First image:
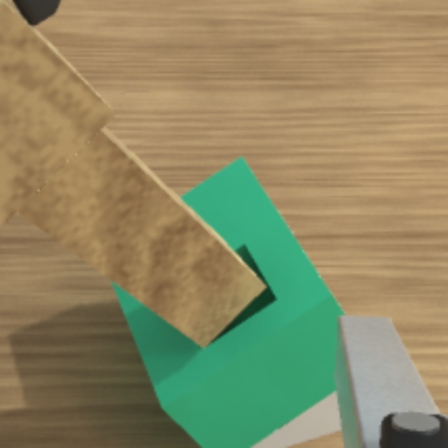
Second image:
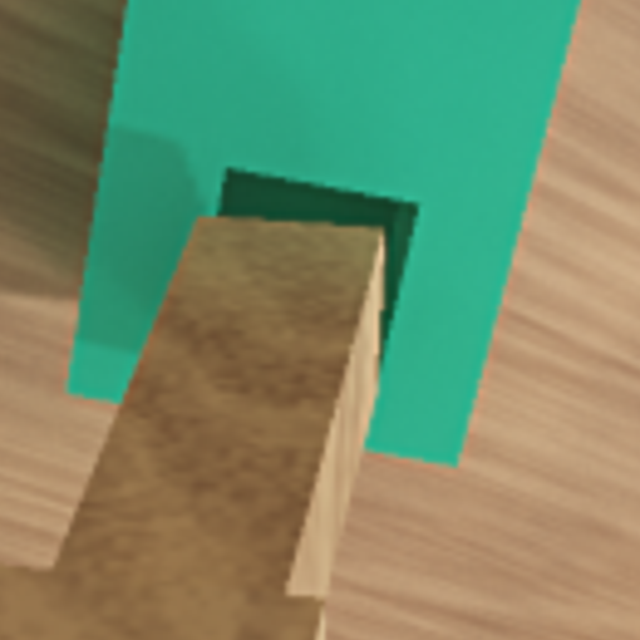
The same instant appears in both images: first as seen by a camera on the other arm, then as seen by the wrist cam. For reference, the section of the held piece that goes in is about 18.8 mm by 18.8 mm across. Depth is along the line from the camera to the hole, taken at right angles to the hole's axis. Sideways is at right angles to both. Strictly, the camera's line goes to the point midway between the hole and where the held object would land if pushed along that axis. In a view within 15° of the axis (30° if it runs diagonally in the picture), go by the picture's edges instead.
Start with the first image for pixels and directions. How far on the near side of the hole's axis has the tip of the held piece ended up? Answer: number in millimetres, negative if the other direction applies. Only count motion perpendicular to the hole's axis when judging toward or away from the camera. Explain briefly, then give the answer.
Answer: The first image: tip at [212, 290], hole at [223, 295]
The second image: tip at [288, 306], hole at [302, 279]
Let g be the gap along the axis, d the offset away from the first image's camera, and s the offset to the right in the first image
s ≈ -1.2 mm
In the first image it looks 2.3 mm out along the axis: 0.7 g + 0.71 d = 2.3
In the second image it looks 2.8 mm out along the axis: 0.33 g - 0.95 d - 0.01 s = 2.8
Solving: g = 4.6 mm, d = -1.3 mm
=> 1.3
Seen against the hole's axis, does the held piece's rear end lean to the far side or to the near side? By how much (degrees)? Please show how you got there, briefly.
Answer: If it were straight, the held piece would be seen about 45° from end-on
It's seen about 37° from end-on
Its rear end leans 45 - 37 = 8° to the near side, so its tip points to the far side
=> Near side, 8°
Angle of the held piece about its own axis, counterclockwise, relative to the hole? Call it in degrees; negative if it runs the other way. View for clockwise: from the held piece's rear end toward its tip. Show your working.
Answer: Across its tip, its midline runs from [181, 320] to [242, 260]
Matched to the hole, that would run from [178, 316] to [245, 265]
So it's rolled about 9° counterclockwise
=> 9
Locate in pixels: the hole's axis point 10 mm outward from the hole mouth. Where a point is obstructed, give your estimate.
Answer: [203, 270]
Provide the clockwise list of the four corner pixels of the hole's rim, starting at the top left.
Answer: [172, 291], [244, 243], [277, 299], [200, 351]
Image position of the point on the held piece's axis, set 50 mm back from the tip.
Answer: [84, 182]
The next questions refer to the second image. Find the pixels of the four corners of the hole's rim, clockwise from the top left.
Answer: [225, 167], [420, 203], [376, 386], [190, 351]
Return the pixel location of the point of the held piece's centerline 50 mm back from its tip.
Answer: [198, 584]
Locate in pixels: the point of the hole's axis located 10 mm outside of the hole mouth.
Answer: [300, 312]
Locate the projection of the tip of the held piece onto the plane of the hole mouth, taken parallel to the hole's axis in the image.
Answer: [290, 291]
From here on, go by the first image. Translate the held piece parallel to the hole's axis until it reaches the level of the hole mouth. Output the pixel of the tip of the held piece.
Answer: [221, 302]
